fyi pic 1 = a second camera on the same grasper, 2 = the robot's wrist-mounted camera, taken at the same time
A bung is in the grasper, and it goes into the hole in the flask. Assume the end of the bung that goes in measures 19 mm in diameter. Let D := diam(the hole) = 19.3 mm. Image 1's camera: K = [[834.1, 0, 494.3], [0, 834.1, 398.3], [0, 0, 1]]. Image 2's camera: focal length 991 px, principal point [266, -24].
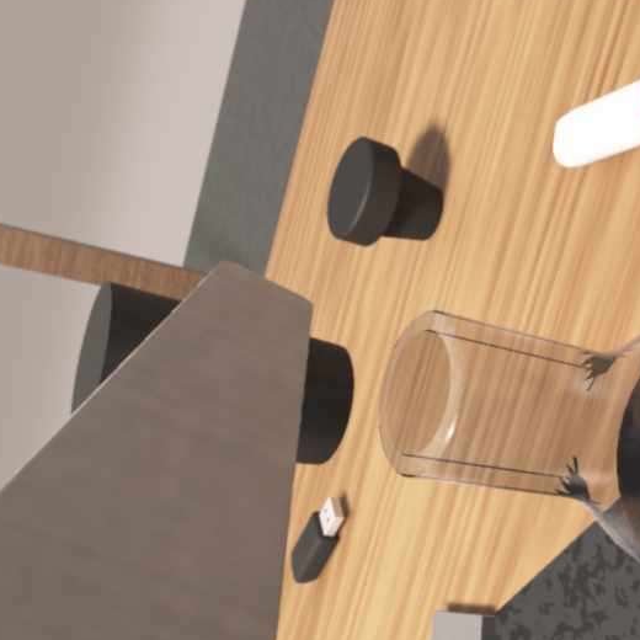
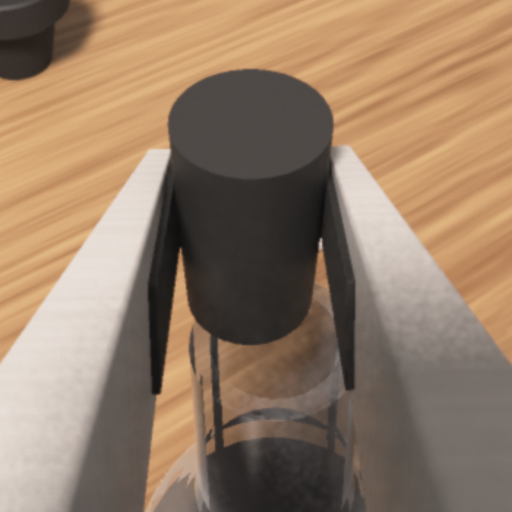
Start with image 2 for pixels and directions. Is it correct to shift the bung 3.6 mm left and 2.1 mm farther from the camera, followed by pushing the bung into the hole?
No. That move goes the wrong way. Shift the bung 3.6 mm right and 2.1 mm farther from the camera. Then guide it straight in.

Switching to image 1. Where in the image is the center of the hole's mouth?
[416, 392]

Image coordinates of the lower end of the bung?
[326, 404]

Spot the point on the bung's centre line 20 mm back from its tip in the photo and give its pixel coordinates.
[183, 378]

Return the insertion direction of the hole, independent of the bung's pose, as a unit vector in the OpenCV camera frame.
[0.82, 0.16, 0.54]

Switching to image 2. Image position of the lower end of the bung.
[249, 292]

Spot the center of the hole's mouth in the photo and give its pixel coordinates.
[275, 340]

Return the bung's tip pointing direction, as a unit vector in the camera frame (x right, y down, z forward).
[-0.01, 0.84, 0.54]

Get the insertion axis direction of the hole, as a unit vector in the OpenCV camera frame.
[0.00, 0.84, 0.54]

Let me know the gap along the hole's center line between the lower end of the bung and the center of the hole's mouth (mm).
13.2

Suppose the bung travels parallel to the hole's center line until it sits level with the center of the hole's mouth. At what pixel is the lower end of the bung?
[250, 352]

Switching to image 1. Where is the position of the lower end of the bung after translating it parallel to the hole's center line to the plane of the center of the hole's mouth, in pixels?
[408, 418]
